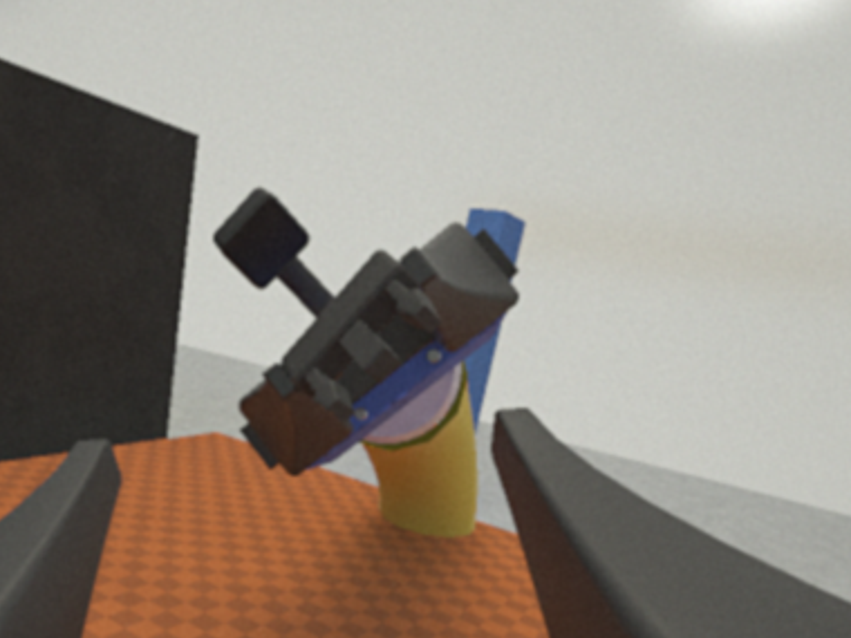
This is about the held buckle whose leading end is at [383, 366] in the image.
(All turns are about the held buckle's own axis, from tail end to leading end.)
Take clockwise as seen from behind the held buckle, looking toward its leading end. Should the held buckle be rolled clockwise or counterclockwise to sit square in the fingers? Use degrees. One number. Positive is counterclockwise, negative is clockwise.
9
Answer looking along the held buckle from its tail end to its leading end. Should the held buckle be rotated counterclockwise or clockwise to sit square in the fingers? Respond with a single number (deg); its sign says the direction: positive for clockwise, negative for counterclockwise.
-9
